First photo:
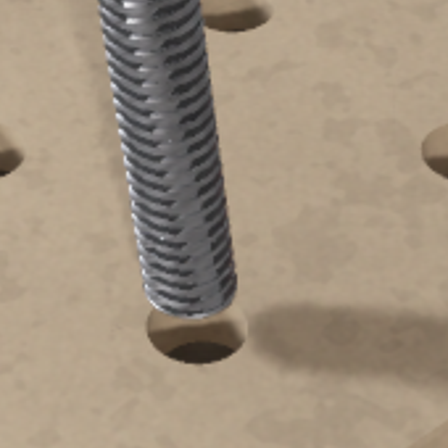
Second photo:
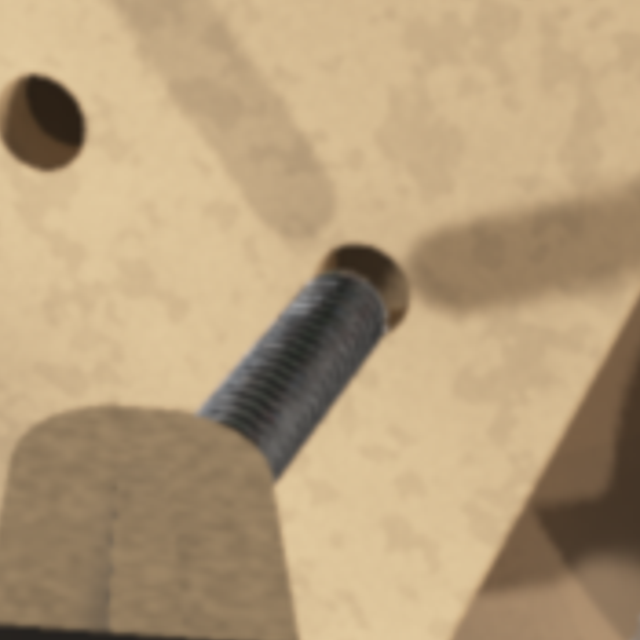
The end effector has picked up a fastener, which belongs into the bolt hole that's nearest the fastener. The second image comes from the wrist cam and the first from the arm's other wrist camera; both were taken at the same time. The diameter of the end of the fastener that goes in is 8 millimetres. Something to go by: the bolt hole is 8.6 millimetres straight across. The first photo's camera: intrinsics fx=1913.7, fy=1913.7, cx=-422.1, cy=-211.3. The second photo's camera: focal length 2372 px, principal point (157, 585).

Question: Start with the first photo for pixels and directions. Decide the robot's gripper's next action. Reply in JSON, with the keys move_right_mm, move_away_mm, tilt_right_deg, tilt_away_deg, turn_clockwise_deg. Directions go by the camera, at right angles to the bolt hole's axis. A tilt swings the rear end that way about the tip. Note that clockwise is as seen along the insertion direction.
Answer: {"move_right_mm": 0.0, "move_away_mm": 0.0, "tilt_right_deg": 0, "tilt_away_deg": 0, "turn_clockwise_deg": 0}
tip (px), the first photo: (190, 289)
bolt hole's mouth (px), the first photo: (196, 326)
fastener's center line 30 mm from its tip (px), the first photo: (151, 17)
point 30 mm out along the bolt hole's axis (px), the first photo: (158, 62)
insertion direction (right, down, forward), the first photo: [0.26, 0.84, 0.47]
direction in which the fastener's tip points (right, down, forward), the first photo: [0.26, 0.84, 0.48]
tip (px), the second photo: (343, 313)
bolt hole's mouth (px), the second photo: (360, 291)
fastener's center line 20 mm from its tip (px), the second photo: (260, 416)
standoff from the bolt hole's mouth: 4.6 mm
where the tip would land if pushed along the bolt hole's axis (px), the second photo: (360, 291)
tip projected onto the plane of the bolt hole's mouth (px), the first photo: (196, 326)
